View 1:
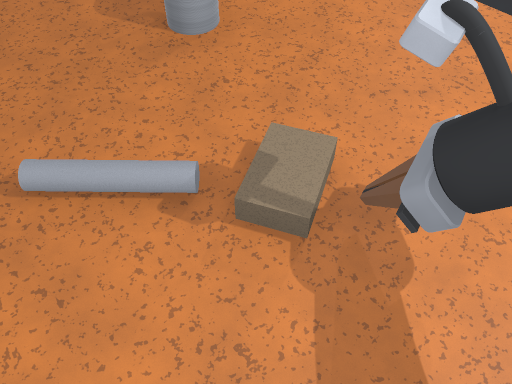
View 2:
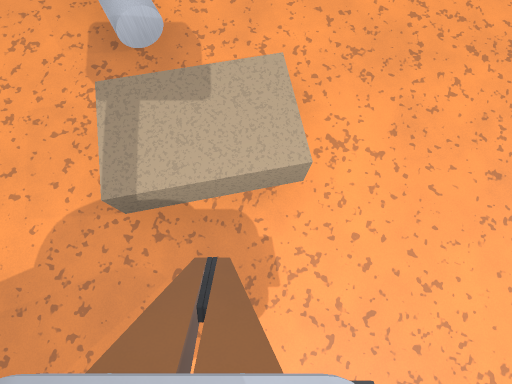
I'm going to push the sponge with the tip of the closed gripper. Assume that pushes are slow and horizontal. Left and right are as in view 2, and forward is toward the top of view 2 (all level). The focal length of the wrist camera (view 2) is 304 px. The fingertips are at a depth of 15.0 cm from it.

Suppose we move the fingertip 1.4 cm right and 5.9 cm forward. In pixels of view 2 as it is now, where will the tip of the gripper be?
(243, 154)

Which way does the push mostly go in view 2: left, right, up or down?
up

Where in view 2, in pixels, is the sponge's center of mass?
(203, 133)

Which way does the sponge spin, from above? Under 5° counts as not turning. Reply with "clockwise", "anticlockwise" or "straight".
anticlockwise
